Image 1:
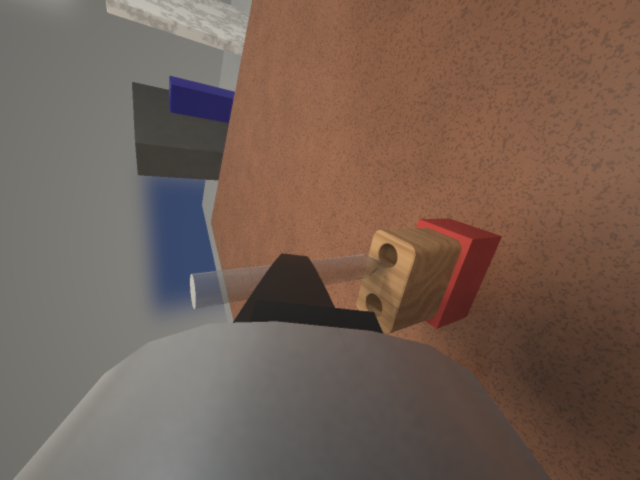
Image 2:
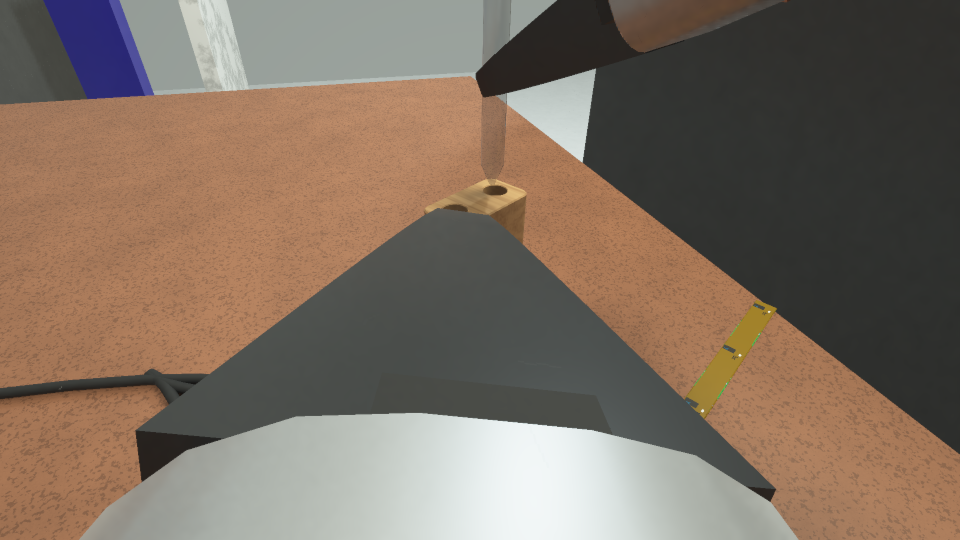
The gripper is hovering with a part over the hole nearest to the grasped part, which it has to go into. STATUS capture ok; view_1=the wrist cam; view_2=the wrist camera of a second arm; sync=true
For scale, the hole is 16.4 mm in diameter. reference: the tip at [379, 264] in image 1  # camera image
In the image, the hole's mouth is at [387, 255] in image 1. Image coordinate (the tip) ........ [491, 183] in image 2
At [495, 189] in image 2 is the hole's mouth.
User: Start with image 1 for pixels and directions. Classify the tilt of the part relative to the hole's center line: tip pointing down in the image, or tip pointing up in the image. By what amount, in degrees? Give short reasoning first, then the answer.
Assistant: Tip at [379, 264]
50 mm back along its center line: [315, 273]
If it were straight, that would be at [315, 273]
The difference has a component of 0.0 px up in the image
At about 1.82 px/mm, that's 0.0 / 1.82 = 0.0 mm
Its rear end leans asin(0.0 / 50) = 0° that way
So: 0°

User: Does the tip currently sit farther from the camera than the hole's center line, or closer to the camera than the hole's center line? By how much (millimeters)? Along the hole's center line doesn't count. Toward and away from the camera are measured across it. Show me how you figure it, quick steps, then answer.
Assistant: Image 1: tip at [379, 264], hole at [387, 255]
Image 2: tip at [491, 183], hole at [495, 189]
Let g be the gap along the axis, d the offset away from image 1's camera, and s the offset downward in image 1
s ≈ 4.7 mm
In image 1 it looks 5.7 mm out along the axis: 0.67 g + 0.74 d - 0.01 s = 5.7
In image 2 it looks -2.3 mm across the axis (right is positive): -0.99 d - 0.13 s = -2.3
Solving: g = 6.7 mm, d = 1.7 mm
So: 1.7 mm farther

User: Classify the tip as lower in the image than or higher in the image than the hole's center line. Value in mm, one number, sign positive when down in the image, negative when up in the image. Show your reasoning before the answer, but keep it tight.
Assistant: Tip at [379, 264], hole at [387, 255]
Gap along the axis ≈ 6.6 mm
Pushed straight in, it lands at [386, 263]
Its miss has a component of 7.0 px down in the image
Scale that way ≈ 1.51 px/mm
Offset = 7.0 / 1.51 = 4.6 mm
So: 4.6
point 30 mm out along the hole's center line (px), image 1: [352, 260]
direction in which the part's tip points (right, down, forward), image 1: [0.84, -0.06, 0.54]
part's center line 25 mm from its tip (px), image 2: [492, 146]
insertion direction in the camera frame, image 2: [-0.02, 0.82, 0.57]
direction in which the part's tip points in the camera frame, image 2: [-0.02, 0.82, 0.57]
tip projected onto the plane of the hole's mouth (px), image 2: [491, 192]
